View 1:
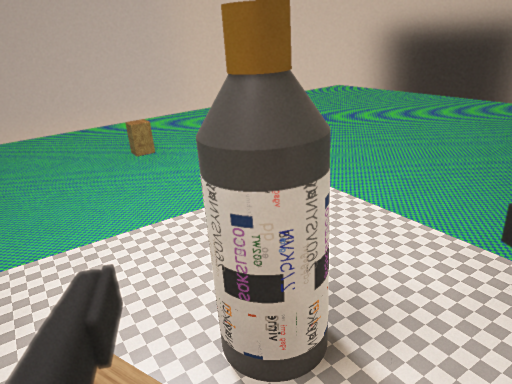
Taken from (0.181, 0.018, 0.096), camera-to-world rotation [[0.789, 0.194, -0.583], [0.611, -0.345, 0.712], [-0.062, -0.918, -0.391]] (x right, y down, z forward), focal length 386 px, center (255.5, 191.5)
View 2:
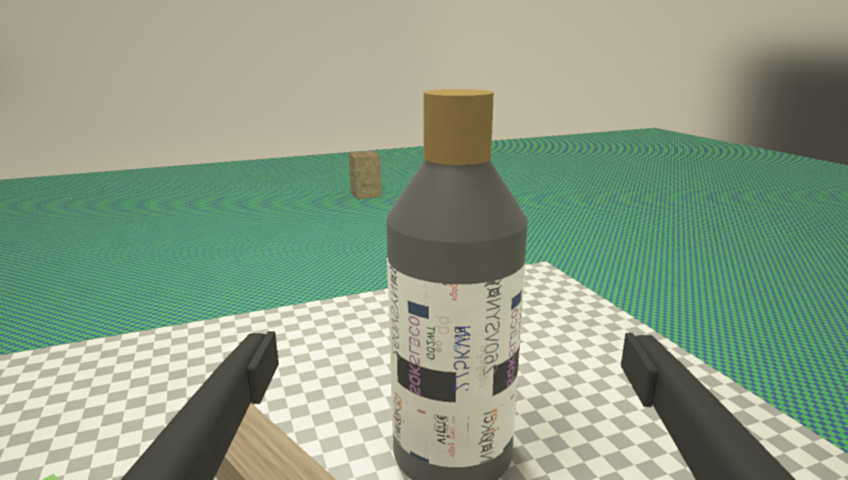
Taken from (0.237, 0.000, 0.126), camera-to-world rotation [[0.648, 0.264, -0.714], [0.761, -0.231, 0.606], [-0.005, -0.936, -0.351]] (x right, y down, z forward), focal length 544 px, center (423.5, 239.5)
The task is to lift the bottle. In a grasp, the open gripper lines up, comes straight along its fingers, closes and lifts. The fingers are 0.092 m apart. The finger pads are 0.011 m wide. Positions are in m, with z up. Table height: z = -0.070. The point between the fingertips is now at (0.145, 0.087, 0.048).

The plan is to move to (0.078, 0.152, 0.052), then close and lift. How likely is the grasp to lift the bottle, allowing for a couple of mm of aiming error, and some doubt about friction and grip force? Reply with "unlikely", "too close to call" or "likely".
likely

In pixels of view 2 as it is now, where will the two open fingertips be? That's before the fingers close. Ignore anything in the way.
(346, 221) and (563, 222)

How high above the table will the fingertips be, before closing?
0.122 m

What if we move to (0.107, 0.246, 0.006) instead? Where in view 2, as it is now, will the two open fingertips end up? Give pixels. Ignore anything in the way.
(534, 281) and (711, 281)

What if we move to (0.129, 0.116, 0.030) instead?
(341, 343) and (619, 345)
